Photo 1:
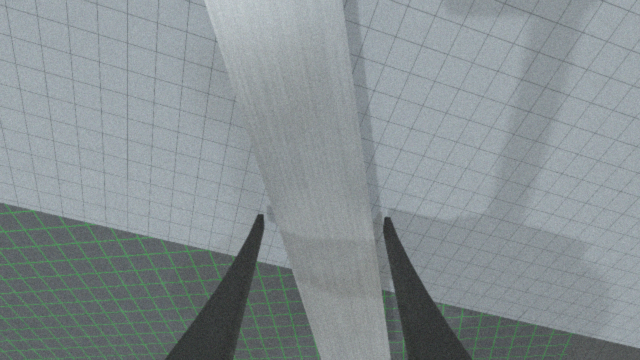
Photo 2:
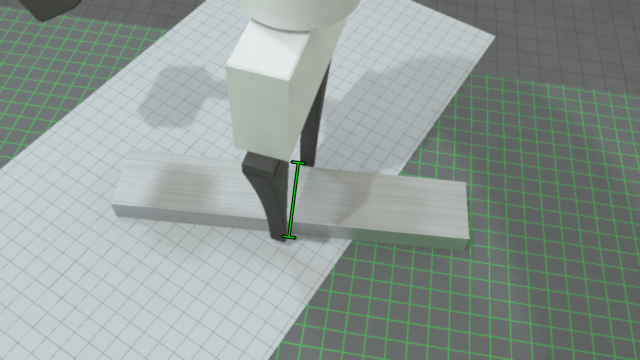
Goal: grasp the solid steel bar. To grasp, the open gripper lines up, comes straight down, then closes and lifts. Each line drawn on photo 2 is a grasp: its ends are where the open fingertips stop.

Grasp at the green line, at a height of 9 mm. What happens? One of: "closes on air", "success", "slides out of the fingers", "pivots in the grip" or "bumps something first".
success
